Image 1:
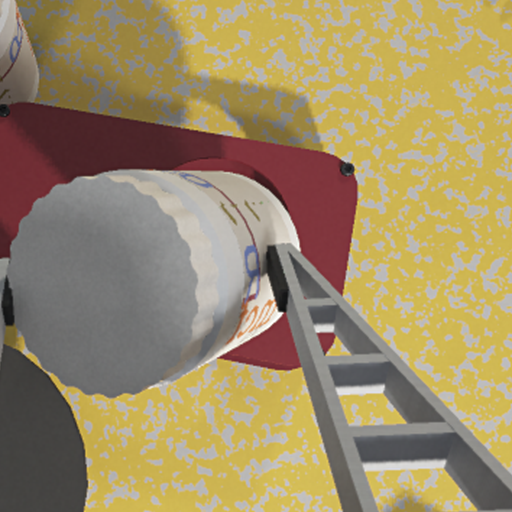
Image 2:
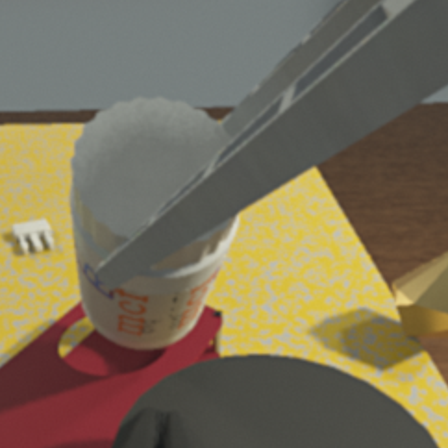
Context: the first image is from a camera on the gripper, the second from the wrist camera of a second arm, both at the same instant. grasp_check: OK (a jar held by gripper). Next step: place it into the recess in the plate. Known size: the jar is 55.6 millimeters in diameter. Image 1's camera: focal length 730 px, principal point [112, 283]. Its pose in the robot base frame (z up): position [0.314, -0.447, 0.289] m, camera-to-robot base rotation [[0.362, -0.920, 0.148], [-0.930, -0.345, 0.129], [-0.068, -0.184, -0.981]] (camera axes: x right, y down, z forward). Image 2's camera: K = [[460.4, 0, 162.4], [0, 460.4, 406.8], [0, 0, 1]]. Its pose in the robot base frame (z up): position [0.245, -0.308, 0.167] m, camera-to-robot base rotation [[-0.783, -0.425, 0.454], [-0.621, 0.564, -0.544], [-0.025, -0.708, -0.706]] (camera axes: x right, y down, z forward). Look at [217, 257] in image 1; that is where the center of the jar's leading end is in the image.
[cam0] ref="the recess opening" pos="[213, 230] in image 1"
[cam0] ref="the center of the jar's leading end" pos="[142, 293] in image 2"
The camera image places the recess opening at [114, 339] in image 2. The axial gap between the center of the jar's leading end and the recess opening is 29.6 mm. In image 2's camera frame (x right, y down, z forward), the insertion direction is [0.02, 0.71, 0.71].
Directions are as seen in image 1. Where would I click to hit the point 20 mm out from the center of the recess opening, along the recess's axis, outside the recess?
[217, 215]

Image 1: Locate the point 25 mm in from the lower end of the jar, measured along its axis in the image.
[185, 265]

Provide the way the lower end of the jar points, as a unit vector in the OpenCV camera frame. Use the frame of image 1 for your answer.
[0.50, -0.13, 0.86]

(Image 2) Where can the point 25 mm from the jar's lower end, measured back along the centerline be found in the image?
[146, 263]

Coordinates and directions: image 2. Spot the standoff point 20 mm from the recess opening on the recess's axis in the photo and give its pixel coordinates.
[110, 305]

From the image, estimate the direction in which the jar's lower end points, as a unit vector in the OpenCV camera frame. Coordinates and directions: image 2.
[-0.12, 0.25, 0.96]

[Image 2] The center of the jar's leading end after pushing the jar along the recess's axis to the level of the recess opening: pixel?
[145, 345]

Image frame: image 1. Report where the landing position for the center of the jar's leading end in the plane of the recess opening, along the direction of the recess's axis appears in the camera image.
[211, 275]

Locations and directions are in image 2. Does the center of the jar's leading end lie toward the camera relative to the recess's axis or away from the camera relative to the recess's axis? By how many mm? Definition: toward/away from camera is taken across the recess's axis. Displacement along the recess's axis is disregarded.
7.8 mm toward

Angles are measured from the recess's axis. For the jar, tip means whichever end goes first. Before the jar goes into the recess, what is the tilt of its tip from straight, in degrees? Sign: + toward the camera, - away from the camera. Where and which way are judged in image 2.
-31°

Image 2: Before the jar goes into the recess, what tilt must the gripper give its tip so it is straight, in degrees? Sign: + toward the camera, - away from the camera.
+31°
